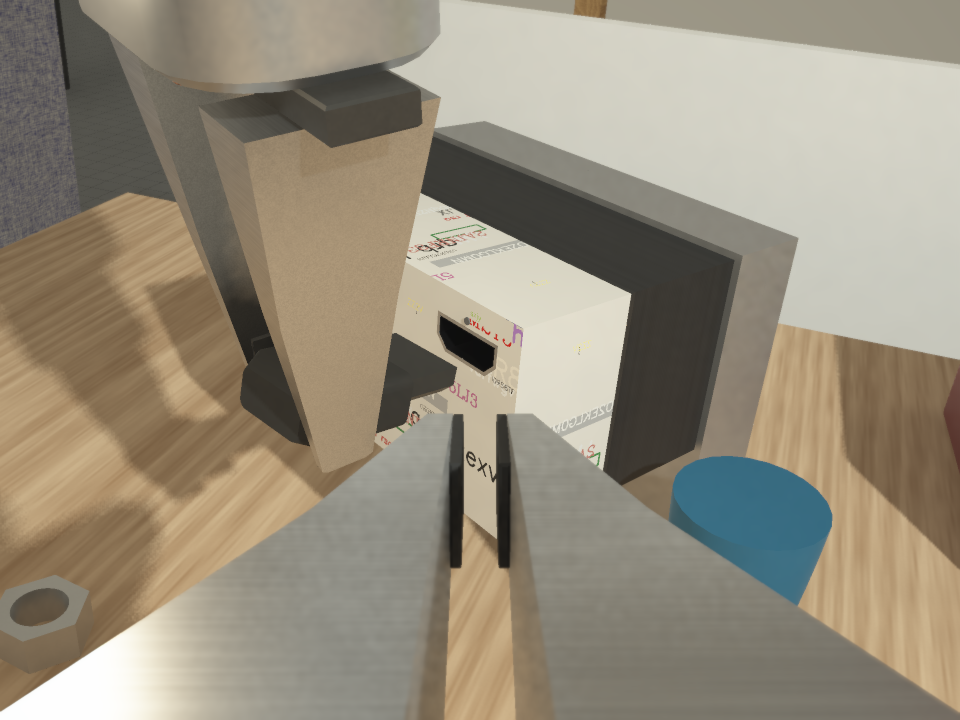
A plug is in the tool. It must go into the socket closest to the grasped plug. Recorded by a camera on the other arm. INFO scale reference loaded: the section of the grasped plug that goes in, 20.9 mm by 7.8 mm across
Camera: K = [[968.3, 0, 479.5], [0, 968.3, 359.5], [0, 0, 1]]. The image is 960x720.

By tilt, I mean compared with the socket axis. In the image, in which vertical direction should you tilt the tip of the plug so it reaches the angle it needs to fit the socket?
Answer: Up
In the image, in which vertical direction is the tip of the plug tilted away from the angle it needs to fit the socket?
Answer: Down
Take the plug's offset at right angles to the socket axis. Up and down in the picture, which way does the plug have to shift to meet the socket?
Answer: Up
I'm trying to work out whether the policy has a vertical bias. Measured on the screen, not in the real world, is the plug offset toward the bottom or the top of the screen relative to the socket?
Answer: Bottom
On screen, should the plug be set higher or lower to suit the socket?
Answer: higher
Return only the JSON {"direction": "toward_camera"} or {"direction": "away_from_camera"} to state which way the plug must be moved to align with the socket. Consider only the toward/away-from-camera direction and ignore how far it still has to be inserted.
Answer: {"direction": "away_from_camera"}
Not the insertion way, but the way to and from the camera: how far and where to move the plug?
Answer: 1.1 mm farther from the camera
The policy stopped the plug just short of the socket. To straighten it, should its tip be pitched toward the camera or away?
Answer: Its tip should be pitched toward the camera.
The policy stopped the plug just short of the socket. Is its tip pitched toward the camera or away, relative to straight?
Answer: Its tip is pitched away from the camera.
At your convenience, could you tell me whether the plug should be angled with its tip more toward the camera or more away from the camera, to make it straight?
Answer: Toward
